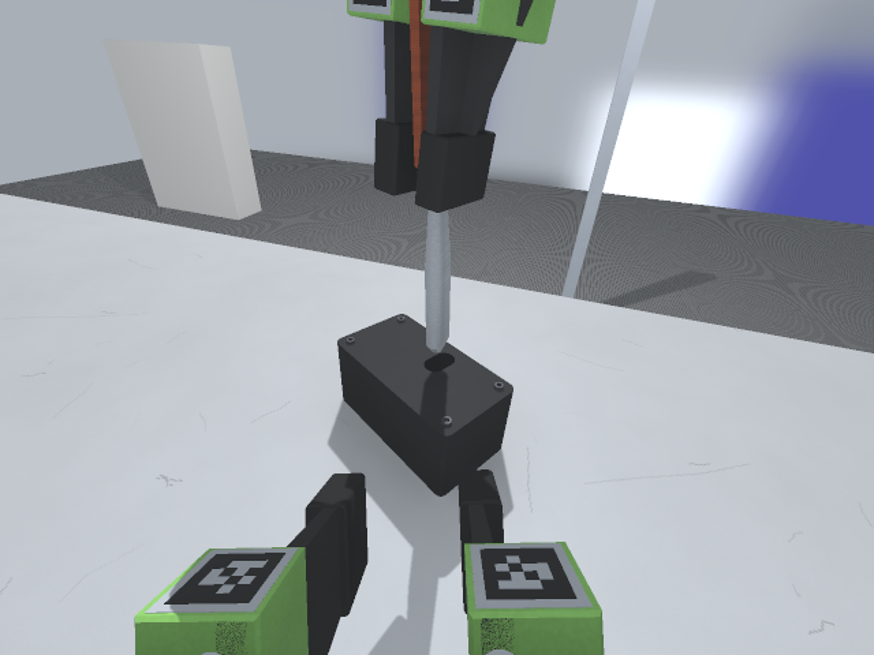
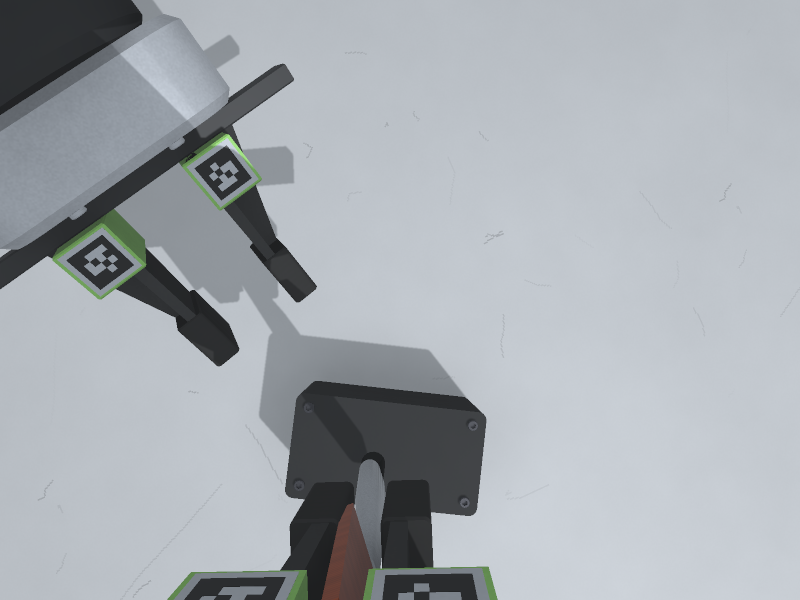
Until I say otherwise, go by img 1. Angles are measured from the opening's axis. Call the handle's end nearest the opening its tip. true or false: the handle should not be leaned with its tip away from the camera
true
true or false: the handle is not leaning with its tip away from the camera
false
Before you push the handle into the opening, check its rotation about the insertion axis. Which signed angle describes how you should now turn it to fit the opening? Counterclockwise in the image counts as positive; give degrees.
-24°
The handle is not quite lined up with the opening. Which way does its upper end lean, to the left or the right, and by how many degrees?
To the left, 3°
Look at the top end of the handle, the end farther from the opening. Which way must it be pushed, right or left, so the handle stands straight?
Right
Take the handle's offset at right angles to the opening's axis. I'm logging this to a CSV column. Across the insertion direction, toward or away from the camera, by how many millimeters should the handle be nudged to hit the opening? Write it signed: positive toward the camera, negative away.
-1
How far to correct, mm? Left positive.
-1 mm
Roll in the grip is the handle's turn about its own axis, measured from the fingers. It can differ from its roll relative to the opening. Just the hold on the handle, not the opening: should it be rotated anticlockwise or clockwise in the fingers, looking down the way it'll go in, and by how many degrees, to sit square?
Clockwise, 16°
